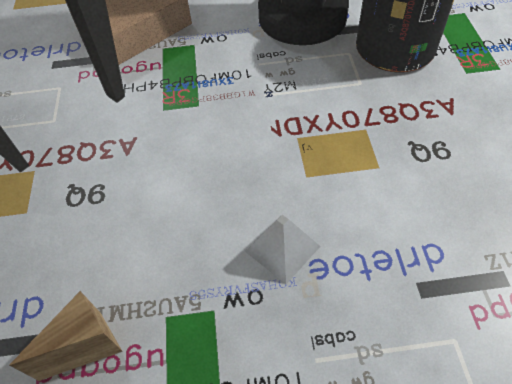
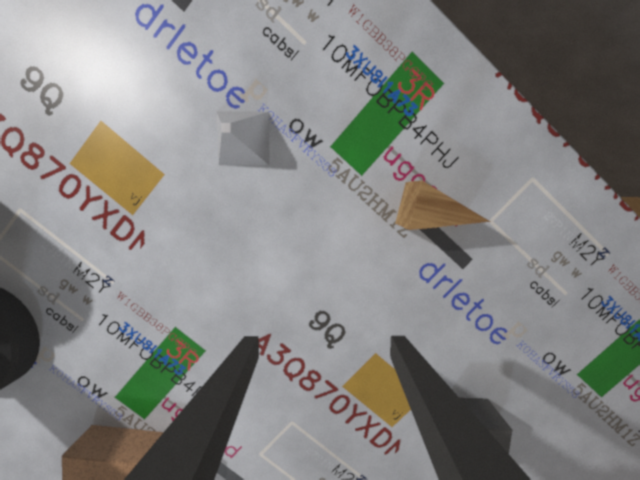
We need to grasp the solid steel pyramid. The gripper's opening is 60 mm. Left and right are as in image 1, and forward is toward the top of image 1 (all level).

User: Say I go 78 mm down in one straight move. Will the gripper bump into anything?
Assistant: No
